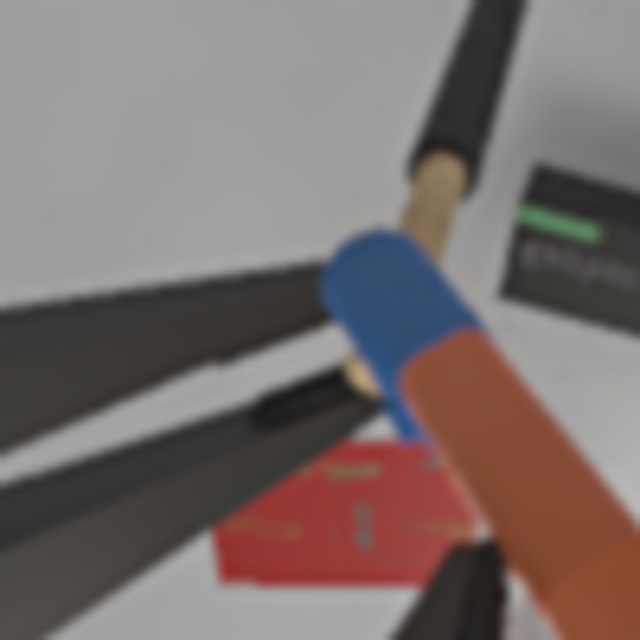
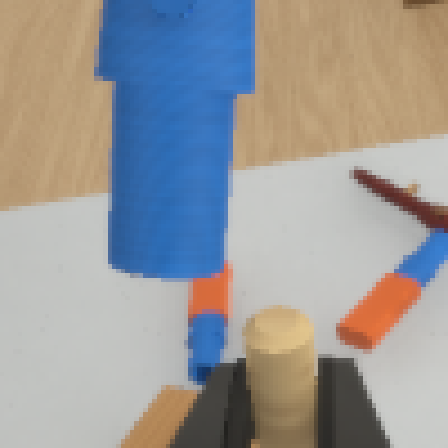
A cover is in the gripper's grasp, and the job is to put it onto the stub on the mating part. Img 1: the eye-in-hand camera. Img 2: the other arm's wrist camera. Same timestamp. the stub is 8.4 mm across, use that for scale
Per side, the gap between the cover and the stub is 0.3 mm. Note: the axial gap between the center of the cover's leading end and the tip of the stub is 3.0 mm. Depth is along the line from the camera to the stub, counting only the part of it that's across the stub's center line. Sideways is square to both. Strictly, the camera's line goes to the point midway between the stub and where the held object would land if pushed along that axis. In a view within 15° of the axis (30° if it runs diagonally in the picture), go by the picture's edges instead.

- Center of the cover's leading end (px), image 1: (376, 279)
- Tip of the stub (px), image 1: (375, 372)
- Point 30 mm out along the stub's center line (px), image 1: (332, 499)
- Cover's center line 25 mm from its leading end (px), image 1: (438, 365)
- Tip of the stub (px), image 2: (276, 319)
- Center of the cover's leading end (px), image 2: (166, 265)
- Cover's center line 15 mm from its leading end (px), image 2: (172, 141)
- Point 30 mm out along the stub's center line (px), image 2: (253, 87)
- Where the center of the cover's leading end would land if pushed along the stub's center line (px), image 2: (170, 285)
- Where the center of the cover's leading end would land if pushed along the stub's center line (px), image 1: (380, 269)

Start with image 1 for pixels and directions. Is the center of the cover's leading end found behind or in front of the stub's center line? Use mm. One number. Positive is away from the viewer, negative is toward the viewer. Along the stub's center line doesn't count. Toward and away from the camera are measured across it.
-14.9

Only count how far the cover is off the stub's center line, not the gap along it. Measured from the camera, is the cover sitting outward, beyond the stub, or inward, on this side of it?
Inward

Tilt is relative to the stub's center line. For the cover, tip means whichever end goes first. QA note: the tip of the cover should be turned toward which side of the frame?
Right

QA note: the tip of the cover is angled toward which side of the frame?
Left

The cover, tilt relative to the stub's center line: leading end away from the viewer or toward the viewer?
Away

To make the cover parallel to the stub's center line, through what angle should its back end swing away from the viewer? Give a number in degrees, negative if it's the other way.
11.2

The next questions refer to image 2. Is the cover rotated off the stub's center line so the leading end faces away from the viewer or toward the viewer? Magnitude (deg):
22.8 deg toward

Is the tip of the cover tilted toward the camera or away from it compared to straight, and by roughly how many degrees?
Toward the camera, 22.8°
